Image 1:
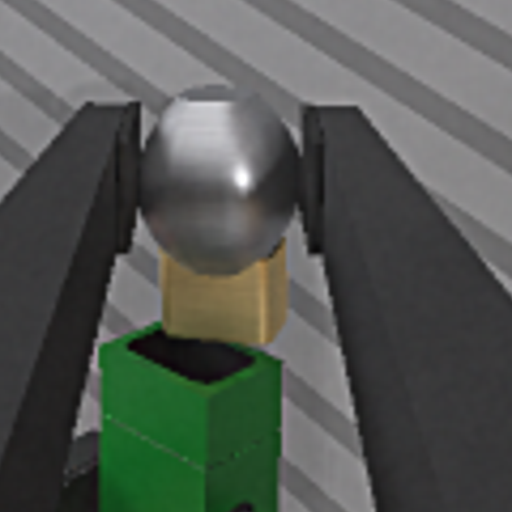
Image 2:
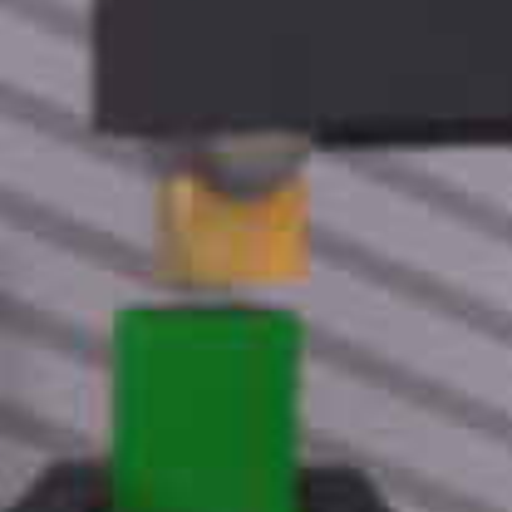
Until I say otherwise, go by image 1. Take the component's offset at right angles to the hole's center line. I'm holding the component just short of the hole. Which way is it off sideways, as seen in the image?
Right.

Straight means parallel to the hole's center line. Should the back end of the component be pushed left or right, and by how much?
Right, 3°

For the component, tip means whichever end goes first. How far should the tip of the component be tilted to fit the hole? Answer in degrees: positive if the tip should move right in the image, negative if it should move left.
-3°

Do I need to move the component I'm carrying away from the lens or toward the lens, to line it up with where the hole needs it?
I need to move it toward the lens.

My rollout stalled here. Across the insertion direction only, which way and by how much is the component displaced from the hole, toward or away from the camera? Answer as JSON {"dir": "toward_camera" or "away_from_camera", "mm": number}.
{"dir": "away_from_camera", "mm": 1.7}

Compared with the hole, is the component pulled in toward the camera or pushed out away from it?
Pushed out

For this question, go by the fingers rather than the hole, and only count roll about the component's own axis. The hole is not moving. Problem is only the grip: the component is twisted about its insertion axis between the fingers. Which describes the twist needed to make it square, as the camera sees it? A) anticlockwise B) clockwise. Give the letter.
A

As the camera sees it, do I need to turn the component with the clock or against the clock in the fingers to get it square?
against

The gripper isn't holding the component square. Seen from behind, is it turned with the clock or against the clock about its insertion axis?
It's turned with the clock.

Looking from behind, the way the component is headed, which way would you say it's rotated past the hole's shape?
Counterclockwise.

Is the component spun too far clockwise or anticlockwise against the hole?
anticlockwise
